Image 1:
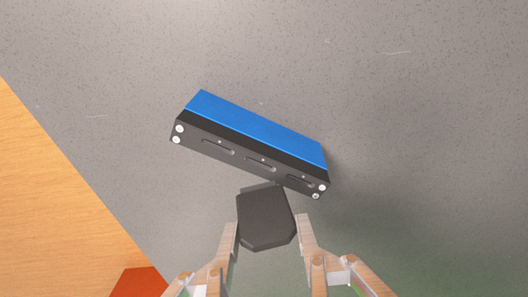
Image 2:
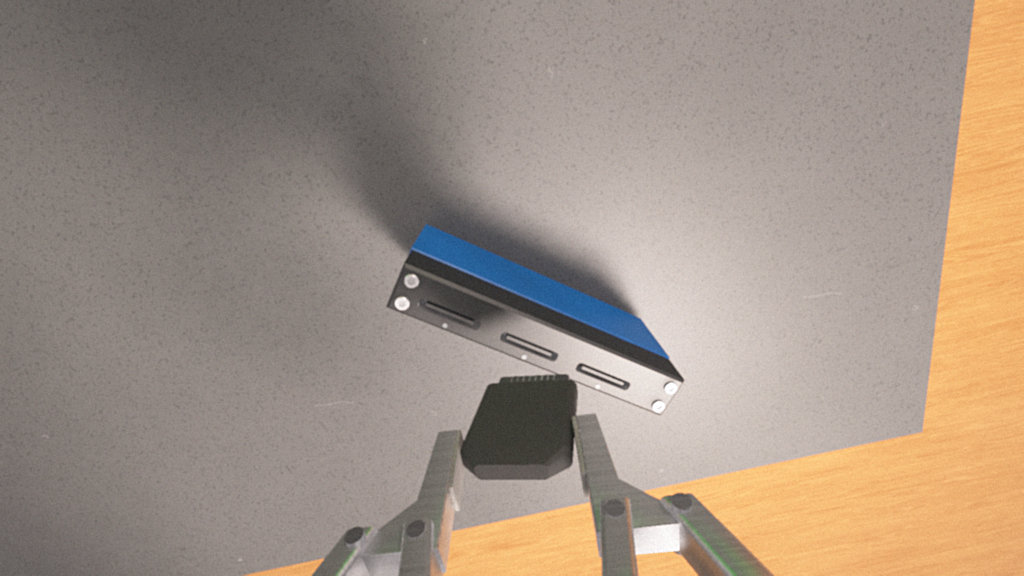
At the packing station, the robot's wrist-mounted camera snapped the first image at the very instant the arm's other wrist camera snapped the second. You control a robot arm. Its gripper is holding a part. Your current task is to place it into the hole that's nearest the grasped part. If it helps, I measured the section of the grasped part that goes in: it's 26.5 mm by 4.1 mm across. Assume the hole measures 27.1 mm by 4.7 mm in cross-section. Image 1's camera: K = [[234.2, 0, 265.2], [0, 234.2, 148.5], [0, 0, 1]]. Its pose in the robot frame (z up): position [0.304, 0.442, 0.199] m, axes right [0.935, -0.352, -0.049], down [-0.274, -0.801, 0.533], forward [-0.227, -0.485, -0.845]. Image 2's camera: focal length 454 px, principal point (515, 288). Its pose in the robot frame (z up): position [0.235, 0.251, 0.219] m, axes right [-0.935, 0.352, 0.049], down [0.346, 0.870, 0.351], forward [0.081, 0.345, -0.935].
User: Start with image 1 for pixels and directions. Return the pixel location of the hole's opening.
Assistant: (260, 164)

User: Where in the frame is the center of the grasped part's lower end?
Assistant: (258, 186)

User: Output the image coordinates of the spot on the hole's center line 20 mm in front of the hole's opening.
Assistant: (258, 180)

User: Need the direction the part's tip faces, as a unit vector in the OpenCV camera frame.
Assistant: [-0.17, -0.53, 0.83]

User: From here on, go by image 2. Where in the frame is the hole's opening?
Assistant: (529, 347)

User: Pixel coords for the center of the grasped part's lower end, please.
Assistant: (534, 379)

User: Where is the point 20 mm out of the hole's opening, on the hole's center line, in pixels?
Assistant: (533, 371)

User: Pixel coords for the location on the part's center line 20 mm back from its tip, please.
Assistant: (526, 411)

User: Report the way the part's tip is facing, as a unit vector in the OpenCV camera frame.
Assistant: [0.17, -0.34, 0.92]

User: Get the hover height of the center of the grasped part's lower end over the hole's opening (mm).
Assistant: 26 mm

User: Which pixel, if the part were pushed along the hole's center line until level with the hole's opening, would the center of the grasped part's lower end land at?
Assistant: (528, 346)

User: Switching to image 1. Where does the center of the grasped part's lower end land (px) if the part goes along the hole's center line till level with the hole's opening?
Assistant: (260, 164)

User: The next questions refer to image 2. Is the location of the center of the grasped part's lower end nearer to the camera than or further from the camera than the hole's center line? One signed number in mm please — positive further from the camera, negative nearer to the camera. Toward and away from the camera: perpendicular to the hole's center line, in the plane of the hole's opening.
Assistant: 0

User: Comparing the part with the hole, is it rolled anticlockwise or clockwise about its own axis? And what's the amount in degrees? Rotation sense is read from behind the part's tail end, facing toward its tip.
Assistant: Anticlockwise, 34.4°

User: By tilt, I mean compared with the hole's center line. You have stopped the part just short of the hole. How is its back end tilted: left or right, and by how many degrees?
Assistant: Left, 12.5°

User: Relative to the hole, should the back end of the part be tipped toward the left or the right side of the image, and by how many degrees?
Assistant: Toward the right side, 12.5 degrees

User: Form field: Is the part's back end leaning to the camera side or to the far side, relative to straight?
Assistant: The back end leans 2.2° to the camera side.

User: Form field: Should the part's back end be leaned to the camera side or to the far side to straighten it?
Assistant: The back end should be leaned 2.2° to the far side.
